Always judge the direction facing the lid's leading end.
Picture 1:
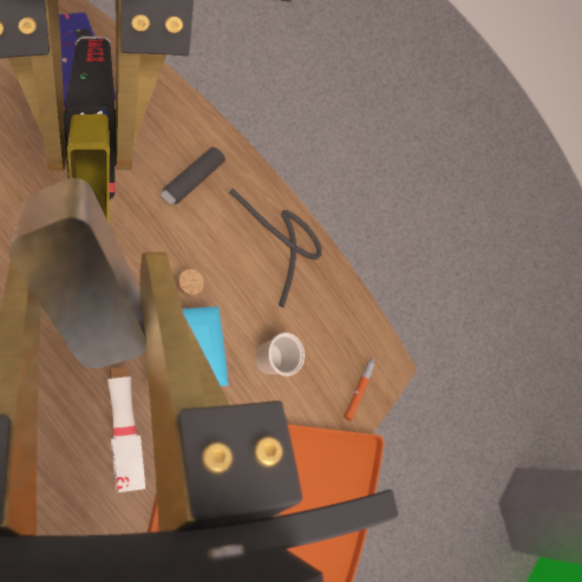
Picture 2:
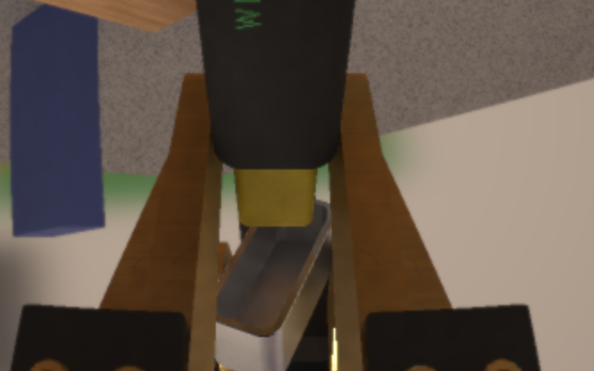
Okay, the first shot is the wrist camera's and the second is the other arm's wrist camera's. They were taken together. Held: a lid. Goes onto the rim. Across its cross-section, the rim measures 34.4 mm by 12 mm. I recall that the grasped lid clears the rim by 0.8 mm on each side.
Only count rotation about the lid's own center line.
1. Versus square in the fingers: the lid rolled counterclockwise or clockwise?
clockwise
